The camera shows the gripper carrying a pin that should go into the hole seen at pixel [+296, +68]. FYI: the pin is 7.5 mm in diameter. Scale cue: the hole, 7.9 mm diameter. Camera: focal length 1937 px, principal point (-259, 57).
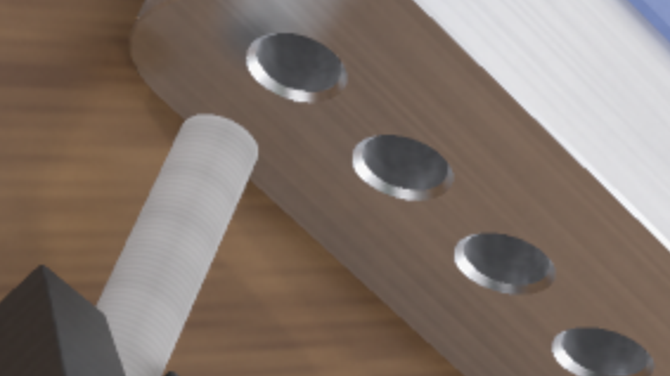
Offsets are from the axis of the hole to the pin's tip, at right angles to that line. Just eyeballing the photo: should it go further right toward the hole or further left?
It should go further right.
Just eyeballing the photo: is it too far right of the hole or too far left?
It's too far left.
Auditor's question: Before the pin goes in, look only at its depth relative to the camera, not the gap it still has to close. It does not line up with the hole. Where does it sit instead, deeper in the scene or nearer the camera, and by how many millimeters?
Deeper in the scene, 6.2 mm
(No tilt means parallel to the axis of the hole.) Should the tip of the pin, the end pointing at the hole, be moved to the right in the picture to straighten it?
No
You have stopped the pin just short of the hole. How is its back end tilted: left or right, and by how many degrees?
Left, 2°
